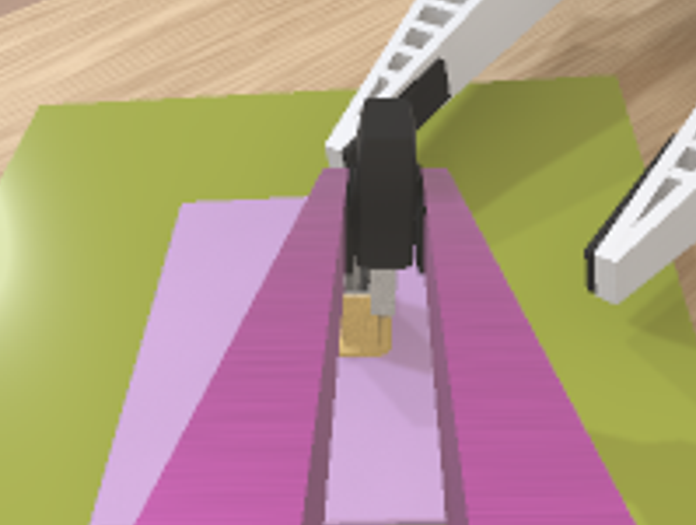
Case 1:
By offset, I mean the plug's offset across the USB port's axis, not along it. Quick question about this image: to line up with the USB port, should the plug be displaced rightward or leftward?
It should be displaced leftward.
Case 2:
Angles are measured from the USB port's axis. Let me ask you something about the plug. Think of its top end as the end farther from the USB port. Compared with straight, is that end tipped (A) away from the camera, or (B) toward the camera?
A
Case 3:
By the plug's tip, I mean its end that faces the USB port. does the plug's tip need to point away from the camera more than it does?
yes
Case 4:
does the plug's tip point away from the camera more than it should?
no
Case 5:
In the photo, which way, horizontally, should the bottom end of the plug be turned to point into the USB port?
Right
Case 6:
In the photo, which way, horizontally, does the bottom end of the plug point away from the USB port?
Left
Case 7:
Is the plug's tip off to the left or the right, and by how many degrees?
The left, 6°
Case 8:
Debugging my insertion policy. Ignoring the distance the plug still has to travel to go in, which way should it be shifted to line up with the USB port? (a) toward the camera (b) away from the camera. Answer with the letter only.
b
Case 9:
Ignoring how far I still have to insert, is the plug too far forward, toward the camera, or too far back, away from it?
It's too far forward.
